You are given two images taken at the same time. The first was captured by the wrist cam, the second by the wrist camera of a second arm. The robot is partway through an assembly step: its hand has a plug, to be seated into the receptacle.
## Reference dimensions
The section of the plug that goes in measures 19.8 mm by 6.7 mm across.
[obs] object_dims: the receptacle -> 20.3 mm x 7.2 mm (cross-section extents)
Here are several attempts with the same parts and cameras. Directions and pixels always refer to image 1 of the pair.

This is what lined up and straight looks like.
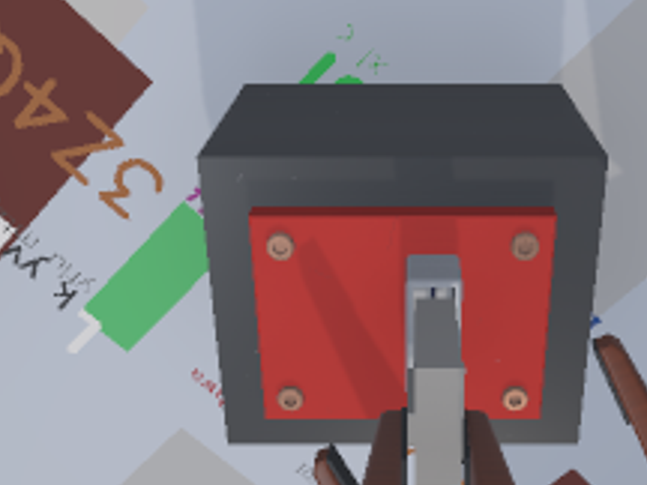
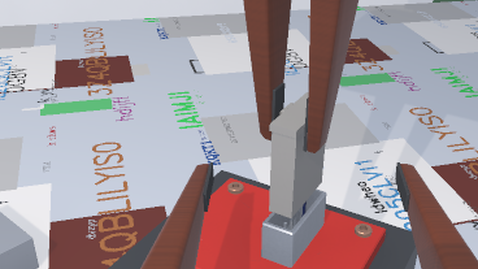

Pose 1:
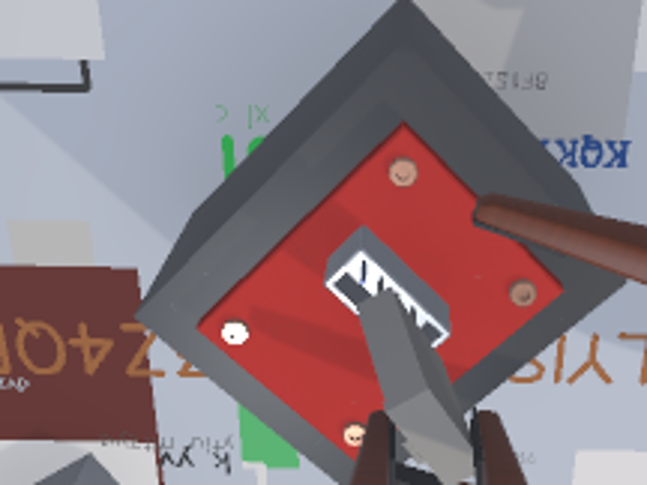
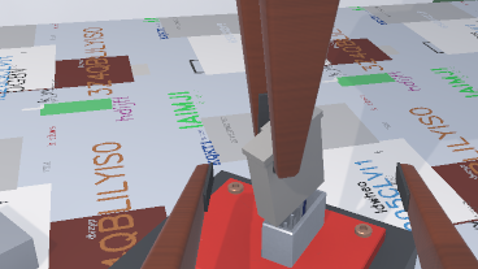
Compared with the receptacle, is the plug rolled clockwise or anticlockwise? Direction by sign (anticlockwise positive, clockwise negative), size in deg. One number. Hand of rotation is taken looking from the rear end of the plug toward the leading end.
-15
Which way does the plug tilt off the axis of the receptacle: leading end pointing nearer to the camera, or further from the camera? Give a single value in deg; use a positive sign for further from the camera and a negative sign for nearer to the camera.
-12
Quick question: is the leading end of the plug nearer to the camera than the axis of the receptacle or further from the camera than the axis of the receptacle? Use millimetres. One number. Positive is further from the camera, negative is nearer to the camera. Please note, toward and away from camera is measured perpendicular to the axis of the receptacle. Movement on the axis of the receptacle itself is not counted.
2.0
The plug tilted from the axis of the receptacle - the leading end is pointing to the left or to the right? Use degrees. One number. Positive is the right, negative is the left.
-13
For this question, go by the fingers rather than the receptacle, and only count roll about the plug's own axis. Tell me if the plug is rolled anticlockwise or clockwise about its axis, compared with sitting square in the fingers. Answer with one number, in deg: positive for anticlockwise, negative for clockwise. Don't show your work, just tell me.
27
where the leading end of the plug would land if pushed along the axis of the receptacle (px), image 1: [400, 320]
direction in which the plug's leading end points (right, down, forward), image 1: [-0.22, -0.65, 0.72]

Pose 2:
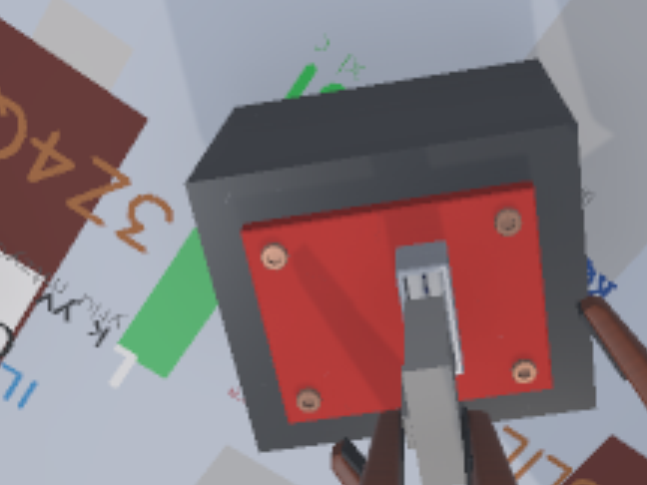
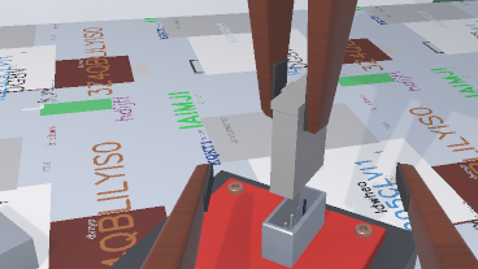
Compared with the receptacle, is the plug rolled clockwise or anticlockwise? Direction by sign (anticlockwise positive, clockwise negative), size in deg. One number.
0
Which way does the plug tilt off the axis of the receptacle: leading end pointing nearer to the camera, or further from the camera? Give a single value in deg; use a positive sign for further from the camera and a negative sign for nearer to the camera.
0
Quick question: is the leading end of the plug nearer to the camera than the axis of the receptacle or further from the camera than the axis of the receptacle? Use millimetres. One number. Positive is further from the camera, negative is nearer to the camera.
0.0
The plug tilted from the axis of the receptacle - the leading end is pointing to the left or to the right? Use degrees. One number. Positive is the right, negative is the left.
0
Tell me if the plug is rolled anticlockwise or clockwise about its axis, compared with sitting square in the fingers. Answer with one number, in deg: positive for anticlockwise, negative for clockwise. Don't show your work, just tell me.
9
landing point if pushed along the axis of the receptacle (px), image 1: [430, 325]
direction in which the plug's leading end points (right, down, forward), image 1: [0.00, -0.49, 0.87]

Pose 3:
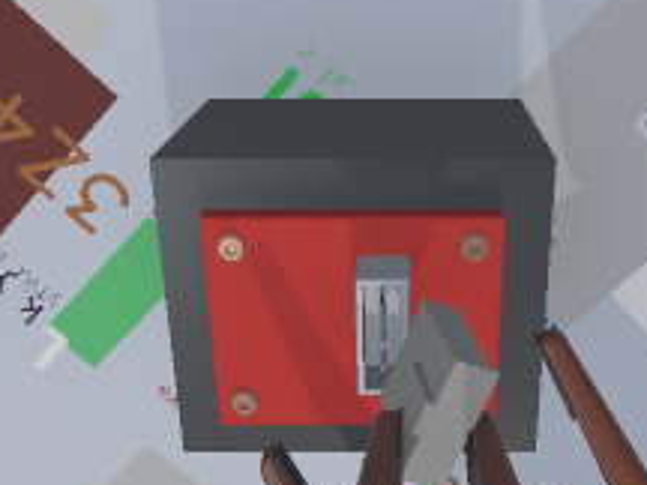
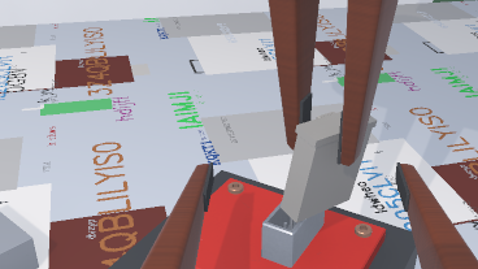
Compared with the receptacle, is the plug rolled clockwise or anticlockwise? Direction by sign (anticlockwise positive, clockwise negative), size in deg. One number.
-23
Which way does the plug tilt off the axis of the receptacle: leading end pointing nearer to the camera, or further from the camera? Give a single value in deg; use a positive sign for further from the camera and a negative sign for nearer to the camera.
0
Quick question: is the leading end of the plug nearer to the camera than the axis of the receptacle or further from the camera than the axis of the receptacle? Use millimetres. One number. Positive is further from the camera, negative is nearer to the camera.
0.9
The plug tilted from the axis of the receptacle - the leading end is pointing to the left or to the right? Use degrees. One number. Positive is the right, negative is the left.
-9
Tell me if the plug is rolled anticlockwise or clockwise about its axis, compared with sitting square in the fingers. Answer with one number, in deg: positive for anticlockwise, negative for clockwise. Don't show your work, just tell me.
-23
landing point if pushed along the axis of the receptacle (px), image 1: [418, 344]
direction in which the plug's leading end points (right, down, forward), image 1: [-0.16, -0.45, 0.88]

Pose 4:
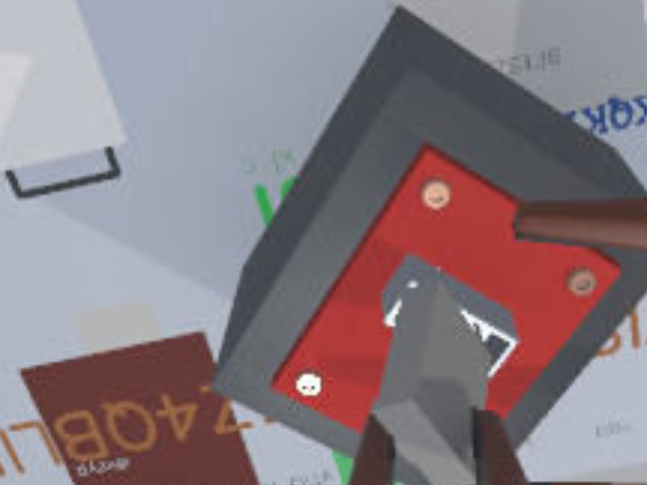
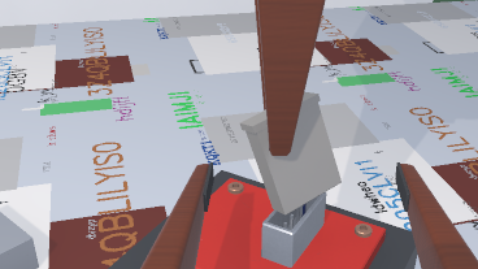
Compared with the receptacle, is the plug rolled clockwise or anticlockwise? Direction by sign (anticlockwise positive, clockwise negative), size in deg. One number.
-29
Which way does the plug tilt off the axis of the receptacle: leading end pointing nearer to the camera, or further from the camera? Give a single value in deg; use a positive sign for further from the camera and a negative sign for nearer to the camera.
-17
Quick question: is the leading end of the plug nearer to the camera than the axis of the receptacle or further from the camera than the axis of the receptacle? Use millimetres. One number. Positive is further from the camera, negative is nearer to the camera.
-3.4
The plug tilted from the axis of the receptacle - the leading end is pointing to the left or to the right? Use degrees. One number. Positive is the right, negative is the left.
14
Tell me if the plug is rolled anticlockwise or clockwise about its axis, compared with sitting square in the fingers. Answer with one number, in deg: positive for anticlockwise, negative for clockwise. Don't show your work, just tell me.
29
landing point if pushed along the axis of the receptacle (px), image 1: [447, 315]
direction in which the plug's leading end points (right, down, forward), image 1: [0.16, -0.75, 0.64]

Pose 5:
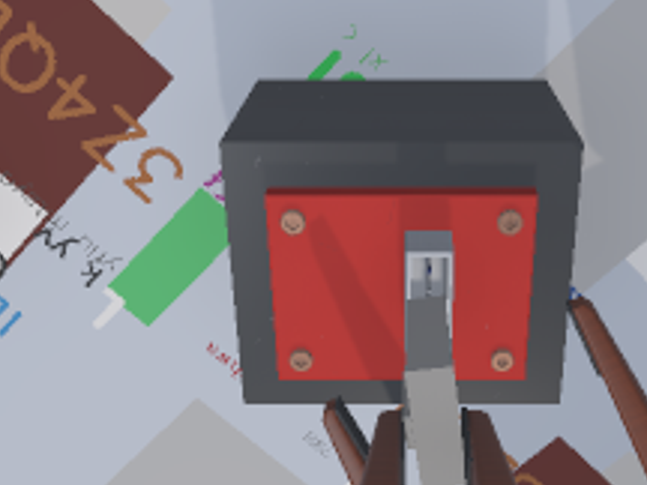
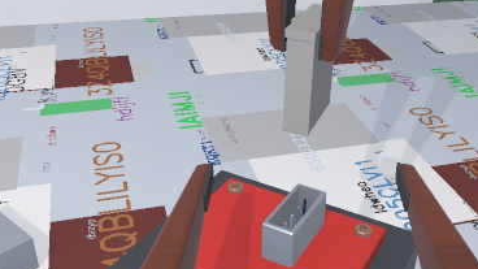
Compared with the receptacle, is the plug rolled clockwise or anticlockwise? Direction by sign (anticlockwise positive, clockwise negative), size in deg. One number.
7
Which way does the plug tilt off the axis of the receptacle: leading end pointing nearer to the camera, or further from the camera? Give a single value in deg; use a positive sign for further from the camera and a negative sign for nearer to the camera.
0
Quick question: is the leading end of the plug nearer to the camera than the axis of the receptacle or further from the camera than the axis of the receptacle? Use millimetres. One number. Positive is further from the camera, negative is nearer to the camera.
-3.9
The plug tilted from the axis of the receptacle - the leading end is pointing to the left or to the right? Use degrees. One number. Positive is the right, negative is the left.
0
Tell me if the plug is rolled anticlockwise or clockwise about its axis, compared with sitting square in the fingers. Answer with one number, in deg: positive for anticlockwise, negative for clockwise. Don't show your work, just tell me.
7
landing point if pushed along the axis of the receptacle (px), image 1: [428, 286]
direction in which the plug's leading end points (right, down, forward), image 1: [0.00, -0.50, 0.87]
